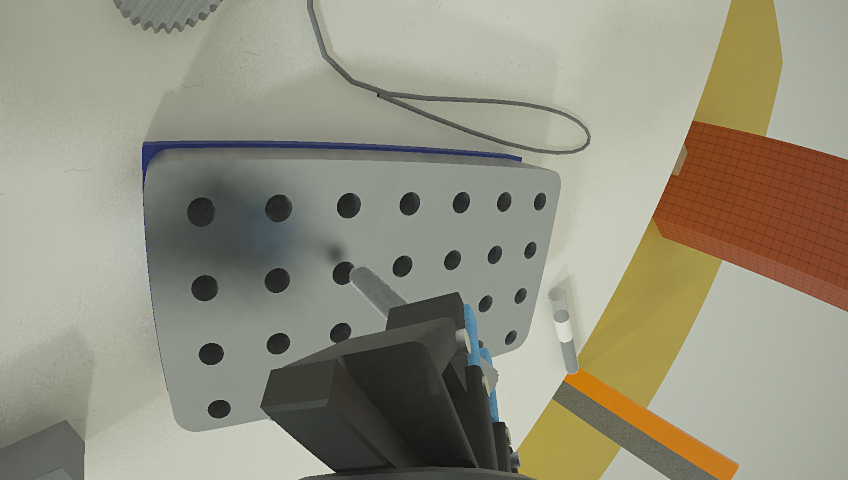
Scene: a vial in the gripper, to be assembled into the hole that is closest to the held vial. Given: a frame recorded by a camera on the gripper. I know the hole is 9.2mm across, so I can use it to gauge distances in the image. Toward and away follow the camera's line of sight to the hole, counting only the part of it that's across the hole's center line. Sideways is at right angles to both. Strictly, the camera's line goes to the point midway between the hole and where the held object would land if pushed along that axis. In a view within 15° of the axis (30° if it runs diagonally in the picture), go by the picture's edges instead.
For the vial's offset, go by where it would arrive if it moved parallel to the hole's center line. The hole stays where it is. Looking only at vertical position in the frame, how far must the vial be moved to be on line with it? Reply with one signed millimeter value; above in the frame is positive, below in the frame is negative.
-3.2 mm

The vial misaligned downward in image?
No

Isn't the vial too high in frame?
Yes

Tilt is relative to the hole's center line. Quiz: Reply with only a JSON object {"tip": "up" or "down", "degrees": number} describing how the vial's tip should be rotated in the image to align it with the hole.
{"tip": "down", "degrees": 2}

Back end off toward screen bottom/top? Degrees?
Toward screen bottom, 2°

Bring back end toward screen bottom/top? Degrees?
Toward screen top, 2°
